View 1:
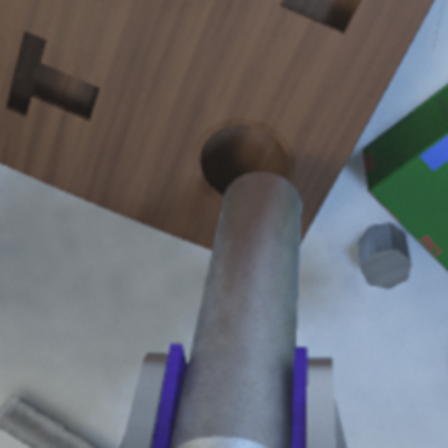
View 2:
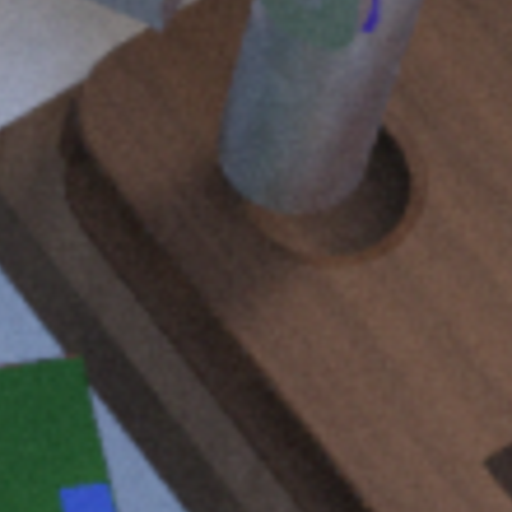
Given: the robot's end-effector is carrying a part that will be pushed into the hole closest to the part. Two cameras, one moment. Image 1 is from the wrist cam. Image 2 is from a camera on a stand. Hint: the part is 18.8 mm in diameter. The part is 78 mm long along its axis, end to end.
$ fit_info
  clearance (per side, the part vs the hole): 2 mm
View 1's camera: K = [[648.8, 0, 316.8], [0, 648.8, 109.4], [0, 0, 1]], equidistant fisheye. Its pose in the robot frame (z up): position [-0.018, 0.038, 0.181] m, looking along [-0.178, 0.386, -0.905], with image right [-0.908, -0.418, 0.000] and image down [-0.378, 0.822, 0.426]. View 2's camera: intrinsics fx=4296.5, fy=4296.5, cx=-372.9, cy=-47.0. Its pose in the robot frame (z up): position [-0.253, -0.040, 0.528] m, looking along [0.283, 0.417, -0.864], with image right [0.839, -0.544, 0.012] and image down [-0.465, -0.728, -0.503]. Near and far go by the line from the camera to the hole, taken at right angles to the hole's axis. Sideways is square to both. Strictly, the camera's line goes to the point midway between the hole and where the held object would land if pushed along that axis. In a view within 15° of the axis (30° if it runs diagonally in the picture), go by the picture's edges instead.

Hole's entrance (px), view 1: (243, 165)
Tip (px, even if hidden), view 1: (262, 201)
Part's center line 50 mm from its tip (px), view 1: (244, 351)
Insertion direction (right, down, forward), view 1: [0.00, -0.43, 0.90]
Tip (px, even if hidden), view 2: (289, 154)
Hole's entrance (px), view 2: (323, 174)
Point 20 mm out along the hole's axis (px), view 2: (347, 100)
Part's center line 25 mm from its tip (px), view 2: (319, 59)
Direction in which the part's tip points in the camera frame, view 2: [-0.01, 0.50, 0.86]
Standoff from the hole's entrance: 10.6 mm
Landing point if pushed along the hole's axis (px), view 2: (277, 193)
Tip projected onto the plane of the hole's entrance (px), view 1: (265, 178)
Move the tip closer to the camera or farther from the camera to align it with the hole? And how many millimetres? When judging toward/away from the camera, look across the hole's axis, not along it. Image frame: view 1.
Closer, 2.6 mm
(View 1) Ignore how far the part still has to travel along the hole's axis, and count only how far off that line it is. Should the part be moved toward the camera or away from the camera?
toward the camera
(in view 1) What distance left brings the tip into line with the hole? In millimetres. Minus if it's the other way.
+6.2
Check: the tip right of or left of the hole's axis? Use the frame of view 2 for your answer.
Left
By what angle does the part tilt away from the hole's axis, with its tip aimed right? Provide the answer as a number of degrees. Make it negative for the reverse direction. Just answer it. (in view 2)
0.0
